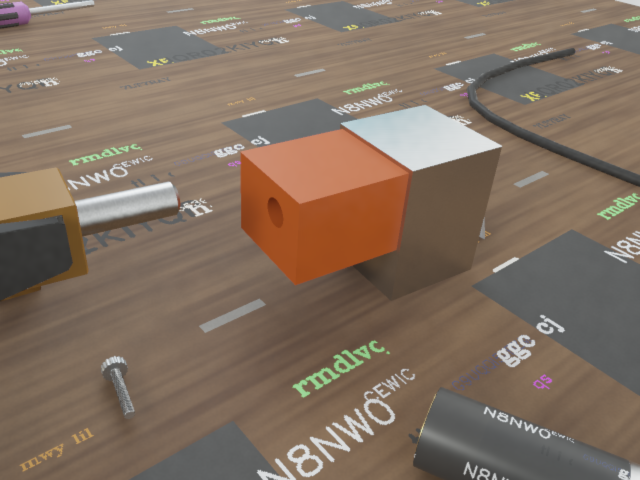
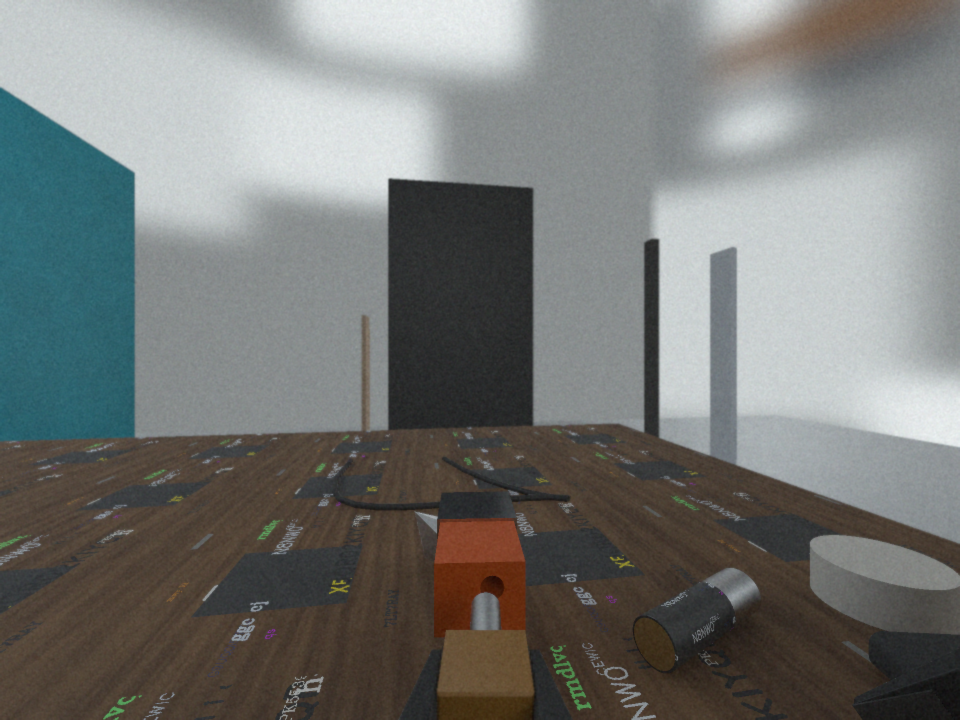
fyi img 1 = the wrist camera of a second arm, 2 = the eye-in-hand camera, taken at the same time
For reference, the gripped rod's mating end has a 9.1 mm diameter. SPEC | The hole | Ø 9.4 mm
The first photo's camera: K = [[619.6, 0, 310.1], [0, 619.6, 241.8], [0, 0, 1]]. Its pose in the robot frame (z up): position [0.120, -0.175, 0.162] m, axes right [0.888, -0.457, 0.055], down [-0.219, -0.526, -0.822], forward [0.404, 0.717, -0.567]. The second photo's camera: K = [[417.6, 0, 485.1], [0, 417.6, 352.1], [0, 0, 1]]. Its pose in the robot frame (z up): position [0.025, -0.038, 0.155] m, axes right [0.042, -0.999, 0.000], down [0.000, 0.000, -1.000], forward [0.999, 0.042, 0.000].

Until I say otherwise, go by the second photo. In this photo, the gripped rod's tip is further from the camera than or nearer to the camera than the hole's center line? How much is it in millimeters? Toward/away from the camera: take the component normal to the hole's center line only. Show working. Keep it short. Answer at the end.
The second photo: tip at [485, 605], hole at [492, 587]
The first photo: tip at [175, 197], hole at [275, 212]
Let g be the gap along the axis, d the offset away from the second photo's camera, and s the offset to the right in the second photo
s ≈ -2.9 mm
In the second photo it looks 4.5 mm out along the axis: 0.49 g + 0.87 d + 0.01 s = 4.5
In the first photo it looks 24.5 mm out along the axis: 0.9 g + 0.22 d - 0.37 s = 24.5
Solving: g = 28.7 mm, d = -11.0 mm
Answer: nearer, 11.0 mm
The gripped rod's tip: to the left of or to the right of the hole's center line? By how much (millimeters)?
left, 2.9 mm
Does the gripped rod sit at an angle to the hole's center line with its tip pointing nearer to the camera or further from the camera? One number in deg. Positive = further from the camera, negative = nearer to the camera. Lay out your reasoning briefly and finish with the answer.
Tip at [485, 605]
30 mm back along its center line: [485, 679]
If it were straight, that would be at [491, 678]
The difference has a component of 0.6 px nearer to the camera
At about 4.06 px/mm, that's 0.6 / 4.06 = 0.1 mm
Its tail end leans asin(0.1 / 30) = 0° that way
Answer: 0
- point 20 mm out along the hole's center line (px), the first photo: [213, 229]
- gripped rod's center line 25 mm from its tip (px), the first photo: [80, 218]
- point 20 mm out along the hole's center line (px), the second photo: [496, 621]
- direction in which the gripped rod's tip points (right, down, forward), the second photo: [0.00, 0.00, 1.00]
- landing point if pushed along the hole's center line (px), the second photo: [481, 560]
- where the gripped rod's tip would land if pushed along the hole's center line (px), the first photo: [269, 174]
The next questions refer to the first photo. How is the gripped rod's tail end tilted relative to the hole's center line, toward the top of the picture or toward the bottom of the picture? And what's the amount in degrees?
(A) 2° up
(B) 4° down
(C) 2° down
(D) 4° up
A
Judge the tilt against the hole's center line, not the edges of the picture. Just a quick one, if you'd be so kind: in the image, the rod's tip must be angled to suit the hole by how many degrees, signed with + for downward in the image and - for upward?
-2°
